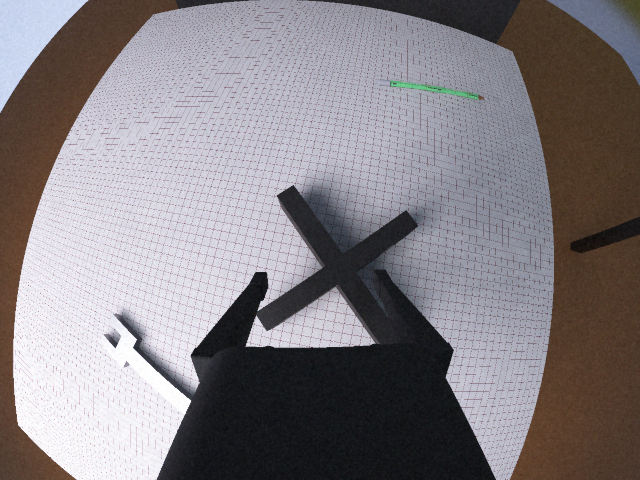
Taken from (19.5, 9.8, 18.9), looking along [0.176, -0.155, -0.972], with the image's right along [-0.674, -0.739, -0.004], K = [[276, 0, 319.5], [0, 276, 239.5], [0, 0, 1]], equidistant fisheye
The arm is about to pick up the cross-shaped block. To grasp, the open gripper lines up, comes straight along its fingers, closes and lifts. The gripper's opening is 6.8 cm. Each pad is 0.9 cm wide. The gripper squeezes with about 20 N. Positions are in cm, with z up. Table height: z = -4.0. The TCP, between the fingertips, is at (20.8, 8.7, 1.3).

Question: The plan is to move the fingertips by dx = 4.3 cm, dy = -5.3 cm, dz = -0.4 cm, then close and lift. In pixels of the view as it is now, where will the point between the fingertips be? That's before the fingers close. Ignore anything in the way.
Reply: (335, 184)

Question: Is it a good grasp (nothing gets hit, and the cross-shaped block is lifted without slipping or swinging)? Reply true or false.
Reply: false

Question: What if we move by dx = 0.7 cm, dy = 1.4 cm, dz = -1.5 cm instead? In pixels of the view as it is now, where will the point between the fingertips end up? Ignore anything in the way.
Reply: (298, 288)

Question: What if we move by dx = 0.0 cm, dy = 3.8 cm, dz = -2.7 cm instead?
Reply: (282, 317)

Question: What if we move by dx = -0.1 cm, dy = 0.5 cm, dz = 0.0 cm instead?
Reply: (315, 285)

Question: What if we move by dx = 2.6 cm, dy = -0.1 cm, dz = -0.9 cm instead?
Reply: (296, 251)

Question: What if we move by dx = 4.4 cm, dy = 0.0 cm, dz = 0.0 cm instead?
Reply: (276, 230)

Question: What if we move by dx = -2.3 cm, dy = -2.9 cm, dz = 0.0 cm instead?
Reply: (377, 274)
